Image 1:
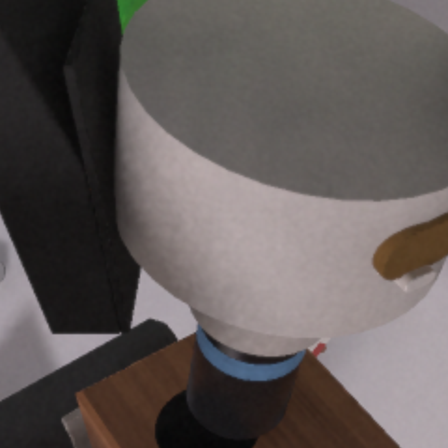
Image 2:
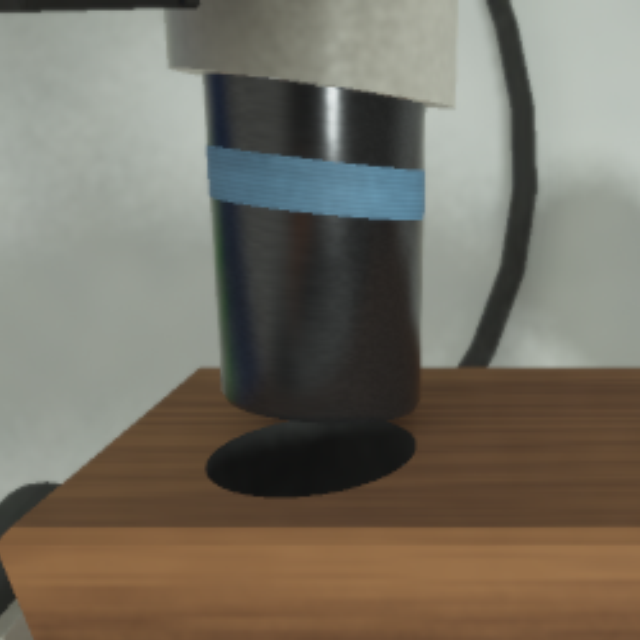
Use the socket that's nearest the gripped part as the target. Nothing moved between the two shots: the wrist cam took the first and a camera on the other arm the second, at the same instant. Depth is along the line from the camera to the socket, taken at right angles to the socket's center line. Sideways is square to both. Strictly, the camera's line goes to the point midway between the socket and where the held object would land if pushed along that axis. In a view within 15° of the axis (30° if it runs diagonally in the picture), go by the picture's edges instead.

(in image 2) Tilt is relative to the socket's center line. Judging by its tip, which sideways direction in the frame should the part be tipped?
Right

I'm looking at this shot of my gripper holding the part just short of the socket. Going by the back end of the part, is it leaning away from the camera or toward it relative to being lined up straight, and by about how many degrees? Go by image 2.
Away from the camera, 6.3°

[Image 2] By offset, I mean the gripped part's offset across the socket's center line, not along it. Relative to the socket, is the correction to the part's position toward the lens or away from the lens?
Toward the lens

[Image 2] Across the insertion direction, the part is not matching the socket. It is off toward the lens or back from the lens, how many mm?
Back from the lens, 5.2 mm.

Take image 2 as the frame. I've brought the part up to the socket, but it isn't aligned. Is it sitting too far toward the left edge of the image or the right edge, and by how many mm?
The right edge, 1.5 mm
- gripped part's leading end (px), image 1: (236, 398)
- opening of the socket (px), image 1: (207, 426)
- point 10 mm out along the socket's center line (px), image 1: (202, 385)
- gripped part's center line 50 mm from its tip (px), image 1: (303, 127)
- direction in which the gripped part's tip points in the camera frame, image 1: [-0.19, 0.67, 0.72]
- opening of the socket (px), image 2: (313, 453)
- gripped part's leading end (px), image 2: (323, 401)
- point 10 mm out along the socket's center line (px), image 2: (287, 324)
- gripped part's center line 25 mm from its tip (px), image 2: (316, 50)
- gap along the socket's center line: 2.2 mm
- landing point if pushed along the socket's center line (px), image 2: (328, 427)
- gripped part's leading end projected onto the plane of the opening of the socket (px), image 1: (237, 407)

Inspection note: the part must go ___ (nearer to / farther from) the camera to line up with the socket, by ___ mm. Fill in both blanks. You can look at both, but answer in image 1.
Nearer to, 2.8 mm

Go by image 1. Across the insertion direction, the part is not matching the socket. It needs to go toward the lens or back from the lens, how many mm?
Toward the lens, 2.8 mm.
